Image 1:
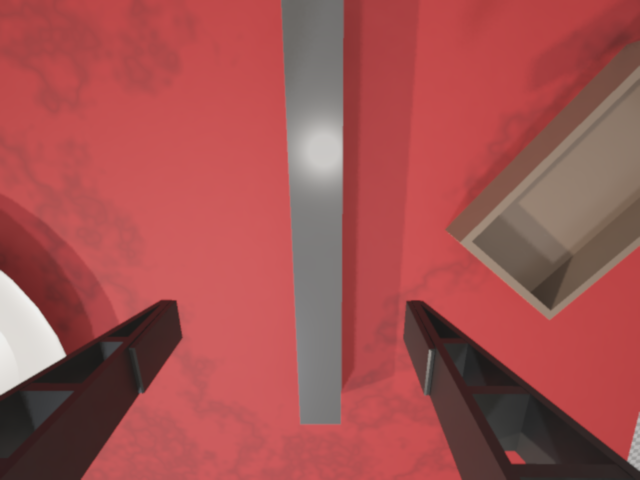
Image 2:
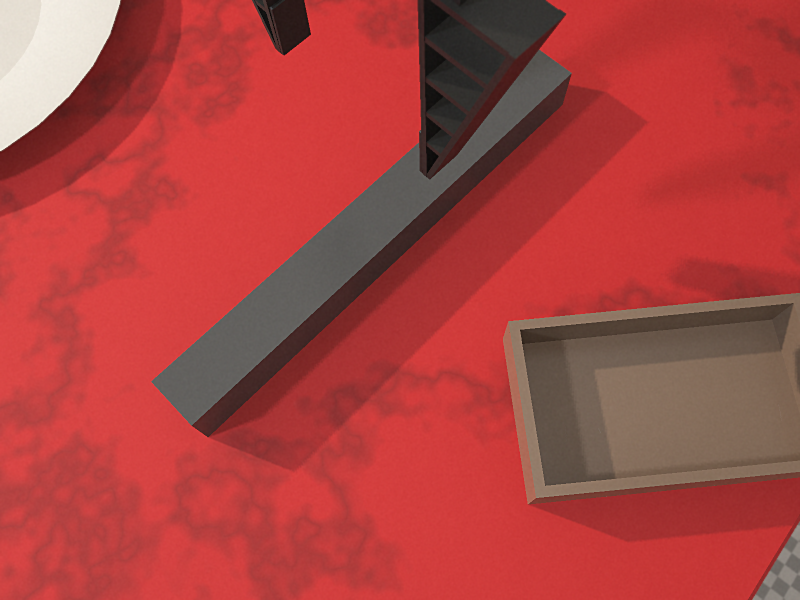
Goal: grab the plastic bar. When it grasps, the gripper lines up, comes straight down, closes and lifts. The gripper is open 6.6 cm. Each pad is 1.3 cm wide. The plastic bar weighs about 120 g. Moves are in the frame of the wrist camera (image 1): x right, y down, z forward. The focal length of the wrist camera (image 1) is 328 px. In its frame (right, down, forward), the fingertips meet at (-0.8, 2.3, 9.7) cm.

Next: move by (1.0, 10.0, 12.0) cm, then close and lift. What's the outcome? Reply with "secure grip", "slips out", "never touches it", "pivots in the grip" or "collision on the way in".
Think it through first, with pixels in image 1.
Open fingertips: (272, 426) and (372, 427)
Their height above the table: 1.1 cm
Way in: clear.
Between the pads: nothing. They close 1.0 cm to the side of it.
Answer: never touches it
